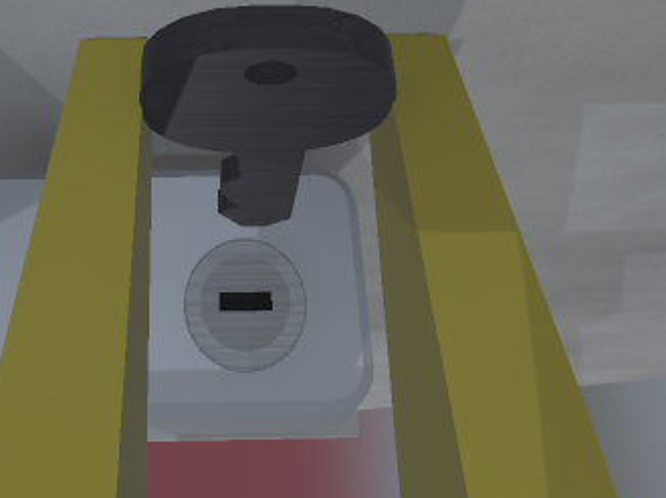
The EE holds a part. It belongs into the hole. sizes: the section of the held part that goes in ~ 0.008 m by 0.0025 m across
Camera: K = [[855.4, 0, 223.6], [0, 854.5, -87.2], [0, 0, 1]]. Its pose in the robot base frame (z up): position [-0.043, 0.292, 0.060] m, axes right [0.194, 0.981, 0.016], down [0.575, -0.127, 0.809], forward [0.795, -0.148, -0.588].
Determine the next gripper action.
It's lined up and straight, so push it straight in.
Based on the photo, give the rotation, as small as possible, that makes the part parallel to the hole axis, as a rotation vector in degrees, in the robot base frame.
[0, 0, 0]
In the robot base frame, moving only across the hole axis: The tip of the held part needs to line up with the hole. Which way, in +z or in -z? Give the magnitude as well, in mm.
0 mm
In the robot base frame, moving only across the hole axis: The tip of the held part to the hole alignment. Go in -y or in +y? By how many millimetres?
0 mm
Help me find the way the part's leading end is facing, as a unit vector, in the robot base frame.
[0.98, -0.20, 0.00]
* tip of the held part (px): [252, 215]
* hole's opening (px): [245, 301]
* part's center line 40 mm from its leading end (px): [269, 55]
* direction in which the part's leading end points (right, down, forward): [0.00, 0.59, 0.81]
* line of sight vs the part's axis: 16.7°
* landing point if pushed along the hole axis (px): [245, 302]
